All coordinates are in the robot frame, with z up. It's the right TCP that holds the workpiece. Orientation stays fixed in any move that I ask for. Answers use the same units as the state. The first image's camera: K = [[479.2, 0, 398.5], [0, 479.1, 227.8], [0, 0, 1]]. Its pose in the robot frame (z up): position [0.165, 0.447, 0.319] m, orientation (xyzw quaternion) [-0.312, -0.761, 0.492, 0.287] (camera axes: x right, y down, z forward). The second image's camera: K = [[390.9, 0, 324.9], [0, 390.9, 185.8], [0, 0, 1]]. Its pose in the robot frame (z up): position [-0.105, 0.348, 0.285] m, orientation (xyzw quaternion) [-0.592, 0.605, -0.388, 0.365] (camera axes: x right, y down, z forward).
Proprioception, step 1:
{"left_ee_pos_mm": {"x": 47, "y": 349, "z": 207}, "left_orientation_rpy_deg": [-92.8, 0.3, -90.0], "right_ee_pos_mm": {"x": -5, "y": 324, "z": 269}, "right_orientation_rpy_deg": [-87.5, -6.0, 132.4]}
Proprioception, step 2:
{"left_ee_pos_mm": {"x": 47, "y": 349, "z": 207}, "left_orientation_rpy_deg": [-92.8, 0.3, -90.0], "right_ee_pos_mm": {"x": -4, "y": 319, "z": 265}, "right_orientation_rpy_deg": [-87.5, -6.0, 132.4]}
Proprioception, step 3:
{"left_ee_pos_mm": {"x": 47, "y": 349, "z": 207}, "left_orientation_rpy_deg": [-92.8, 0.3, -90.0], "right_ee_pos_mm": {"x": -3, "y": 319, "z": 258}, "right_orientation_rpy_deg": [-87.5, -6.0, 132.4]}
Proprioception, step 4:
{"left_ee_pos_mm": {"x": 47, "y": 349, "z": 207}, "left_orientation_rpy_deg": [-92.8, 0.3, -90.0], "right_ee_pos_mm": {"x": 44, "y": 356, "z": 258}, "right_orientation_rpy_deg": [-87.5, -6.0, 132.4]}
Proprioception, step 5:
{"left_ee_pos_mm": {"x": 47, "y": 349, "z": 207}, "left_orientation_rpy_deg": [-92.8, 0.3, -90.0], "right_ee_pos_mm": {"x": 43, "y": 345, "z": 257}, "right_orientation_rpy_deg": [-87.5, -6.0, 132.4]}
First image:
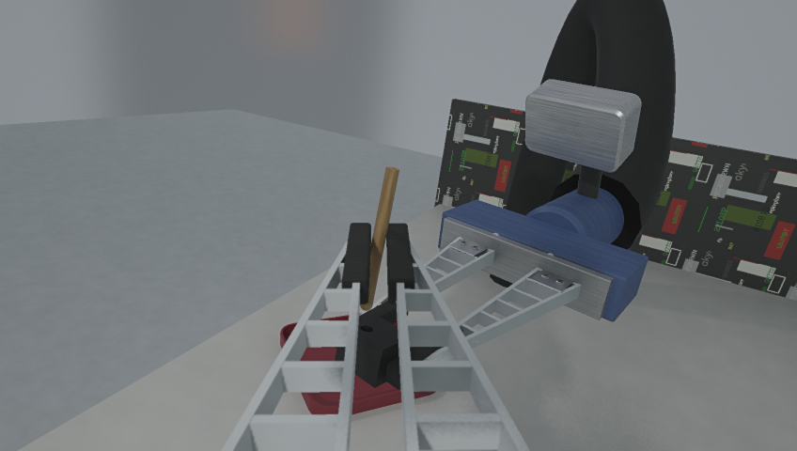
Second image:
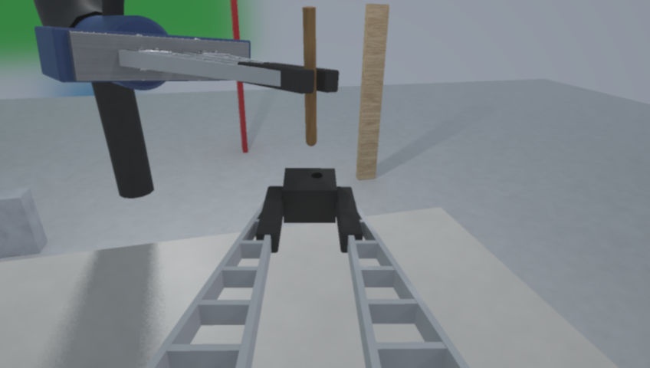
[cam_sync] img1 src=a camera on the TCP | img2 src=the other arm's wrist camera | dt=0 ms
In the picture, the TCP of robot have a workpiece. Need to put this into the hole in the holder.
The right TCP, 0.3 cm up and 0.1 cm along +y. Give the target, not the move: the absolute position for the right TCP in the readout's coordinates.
{"x": 43, "y": 346, "z": 260}
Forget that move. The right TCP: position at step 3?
{"x": -3, "y": 319, "z": 258}
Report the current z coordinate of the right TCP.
257 mm
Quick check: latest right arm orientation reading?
[-87.5, -6.0, 132.4]
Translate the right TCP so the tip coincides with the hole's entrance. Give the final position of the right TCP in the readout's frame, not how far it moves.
{"x": 38, "y": 343, "z": 246}
